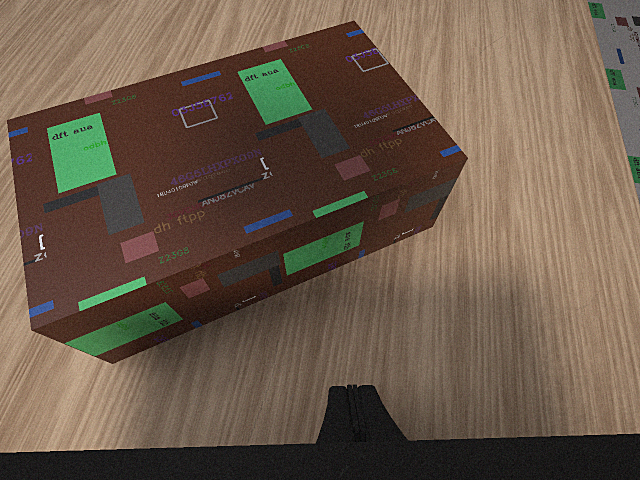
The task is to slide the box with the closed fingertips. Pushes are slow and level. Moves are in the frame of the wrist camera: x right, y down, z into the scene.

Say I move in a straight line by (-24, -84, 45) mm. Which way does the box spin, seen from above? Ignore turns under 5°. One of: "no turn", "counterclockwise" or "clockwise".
counterclockwise
